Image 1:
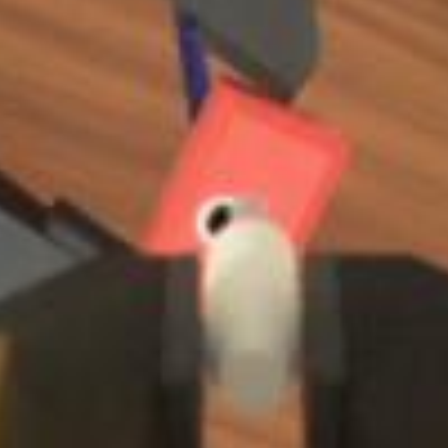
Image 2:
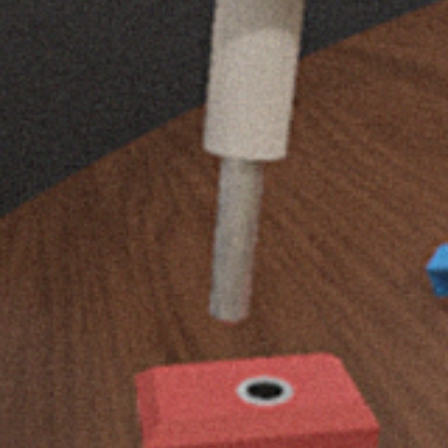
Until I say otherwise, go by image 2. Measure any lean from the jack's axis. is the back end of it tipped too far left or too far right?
right

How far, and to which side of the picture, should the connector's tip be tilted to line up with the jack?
5° to the right

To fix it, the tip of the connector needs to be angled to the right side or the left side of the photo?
It needs to be angled to the right side.

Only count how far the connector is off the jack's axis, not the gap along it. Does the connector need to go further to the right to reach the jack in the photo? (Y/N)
Y
